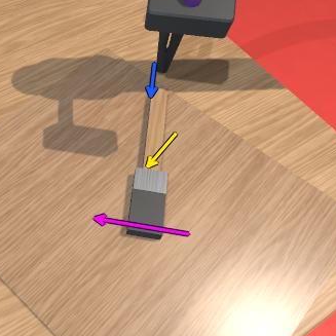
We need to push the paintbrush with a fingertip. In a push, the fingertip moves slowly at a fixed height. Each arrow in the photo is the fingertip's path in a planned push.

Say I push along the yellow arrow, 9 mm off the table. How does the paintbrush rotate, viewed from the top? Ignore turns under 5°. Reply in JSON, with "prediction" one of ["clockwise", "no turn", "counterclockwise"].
{"prediction": "counterclockwise"}
